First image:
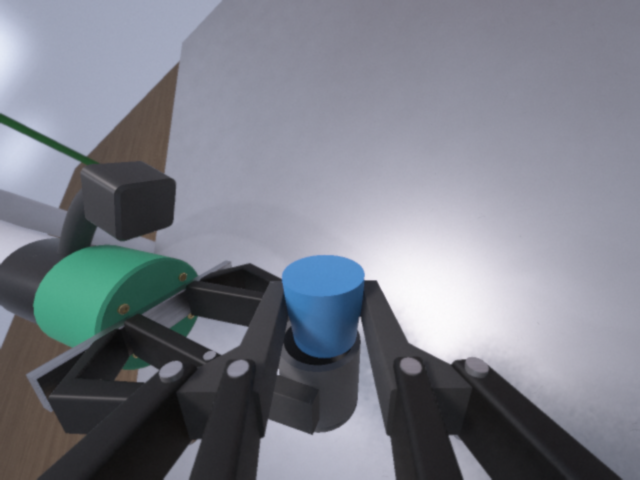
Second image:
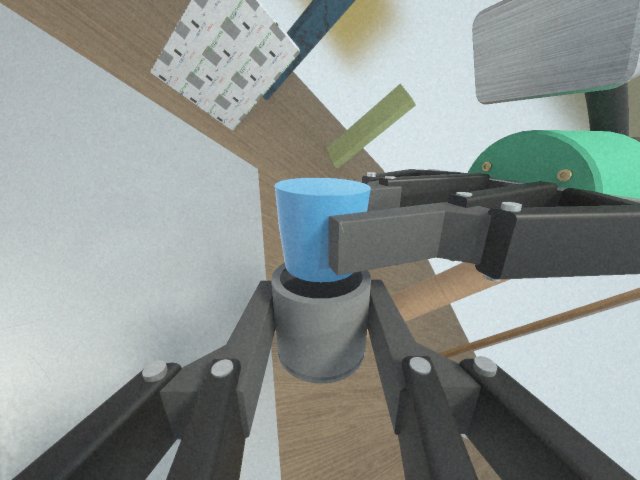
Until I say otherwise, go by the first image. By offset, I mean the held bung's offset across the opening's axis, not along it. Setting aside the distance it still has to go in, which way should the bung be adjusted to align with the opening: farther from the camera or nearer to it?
Farther

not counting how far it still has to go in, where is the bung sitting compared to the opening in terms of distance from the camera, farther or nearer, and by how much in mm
nearer, 1.0 mm

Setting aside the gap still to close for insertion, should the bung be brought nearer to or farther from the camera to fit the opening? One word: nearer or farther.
farther

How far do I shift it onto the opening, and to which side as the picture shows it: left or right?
2.7 mm to the left

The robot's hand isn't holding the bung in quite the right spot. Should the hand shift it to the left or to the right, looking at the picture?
It should shift it to the left.

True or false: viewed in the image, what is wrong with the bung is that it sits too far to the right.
True
